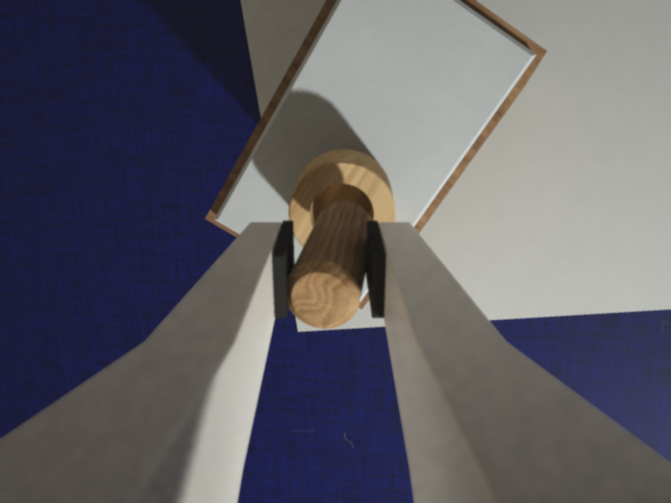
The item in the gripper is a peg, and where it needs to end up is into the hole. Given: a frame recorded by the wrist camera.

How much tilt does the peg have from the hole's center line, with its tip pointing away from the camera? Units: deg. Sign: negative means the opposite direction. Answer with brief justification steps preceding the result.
Tip at (345, 226)
30 mm back along its center line: (326, 282)
If it were straight, that would be at (341, 276)
The difference has a component of 7.4 px away from the camera
At about 4.95 px/mm, that's 7.4 / 4.95 = 1.5 mm
Its tail end leans asin(1.5 / 30) = 3° that way, so its tip points toward the camera
=> -3
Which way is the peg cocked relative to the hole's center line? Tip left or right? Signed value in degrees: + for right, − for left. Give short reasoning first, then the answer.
Tip at (345, 226)
30 mm back along its center line: (326, 282)
If it were straight, that would be at (341, 276)
The difference has a component of 14.5 px left
At about 5.4 px/mm, that's 14.5 / 5.4 = 2.7 mm
Its tail end leans asin(2.7 / 30) = 5° that way, so its tip points right
=> 5
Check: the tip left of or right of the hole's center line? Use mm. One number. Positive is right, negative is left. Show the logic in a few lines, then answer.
Tip at (345, 226), hole at (341, 214)
Gap along the axis ≈ 7.5 mm
Pushed straight in, it lands at (346, 217)
Its miss has a component of 4.7 px right
Scale that way ≈ 4.02 px/mm
Offset = 4.7 / 4.02 = 1.2 mm
=> 1.2
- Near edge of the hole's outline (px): (344, 183)
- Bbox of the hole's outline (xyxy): [310, 183, 373, 244]
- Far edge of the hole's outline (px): (339, 244)
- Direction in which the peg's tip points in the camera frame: [0.14, -0.39, 0.91]
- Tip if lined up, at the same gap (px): (340, 224)
